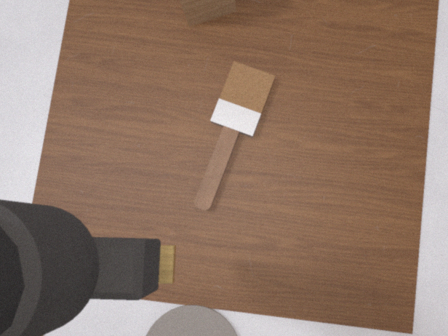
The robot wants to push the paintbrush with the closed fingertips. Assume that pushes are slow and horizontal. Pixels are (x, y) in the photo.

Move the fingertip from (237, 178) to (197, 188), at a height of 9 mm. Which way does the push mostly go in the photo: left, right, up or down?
left

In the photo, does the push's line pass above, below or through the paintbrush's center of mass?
Below it

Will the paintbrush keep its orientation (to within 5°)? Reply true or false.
false
